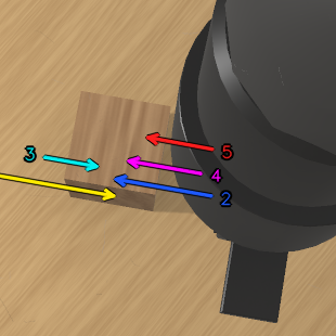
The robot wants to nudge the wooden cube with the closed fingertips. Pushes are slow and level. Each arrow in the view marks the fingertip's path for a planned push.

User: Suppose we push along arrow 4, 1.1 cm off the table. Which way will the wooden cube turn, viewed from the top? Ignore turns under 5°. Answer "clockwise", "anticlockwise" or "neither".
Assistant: neither
